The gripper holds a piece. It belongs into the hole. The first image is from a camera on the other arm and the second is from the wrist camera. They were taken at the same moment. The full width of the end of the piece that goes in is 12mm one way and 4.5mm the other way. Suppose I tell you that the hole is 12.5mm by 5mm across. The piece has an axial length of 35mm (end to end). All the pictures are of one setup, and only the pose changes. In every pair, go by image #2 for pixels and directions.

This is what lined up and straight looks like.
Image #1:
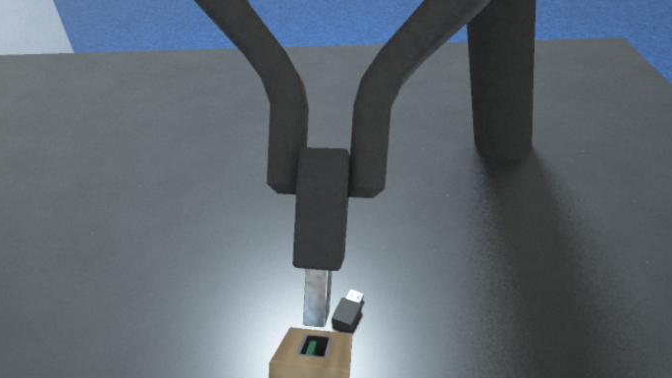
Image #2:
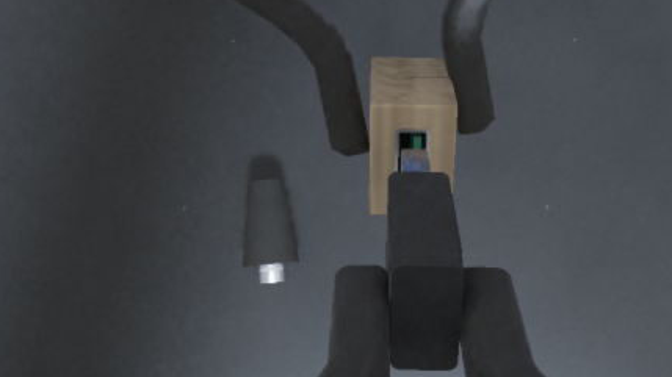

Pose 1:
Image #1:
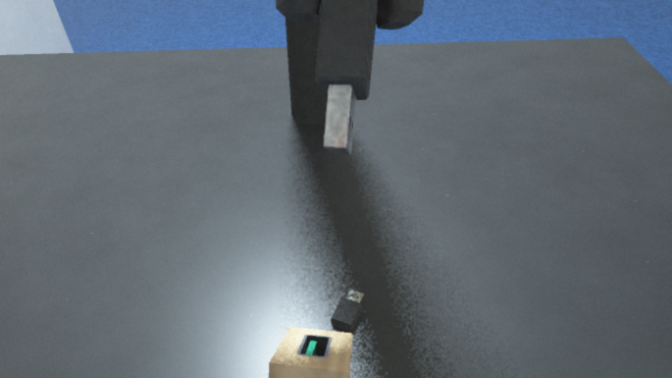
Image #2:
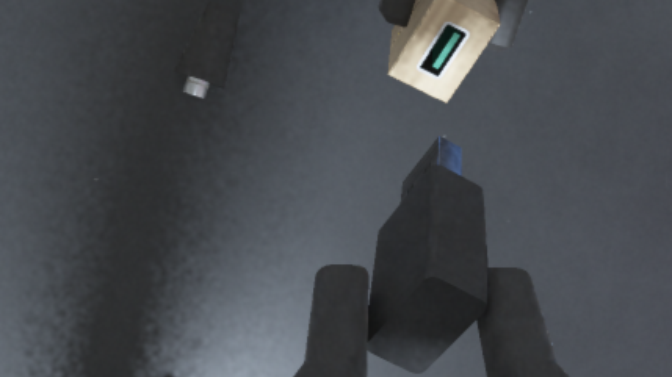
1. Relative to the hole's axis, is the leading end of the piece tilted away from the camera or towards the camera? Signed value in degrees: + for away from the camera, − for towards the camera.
0
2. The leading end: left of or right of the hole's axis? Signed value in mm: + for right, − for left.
-2.8
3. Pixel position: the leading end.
x=431, y=165
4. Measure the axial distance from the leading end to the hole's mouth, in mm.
41.1 mm
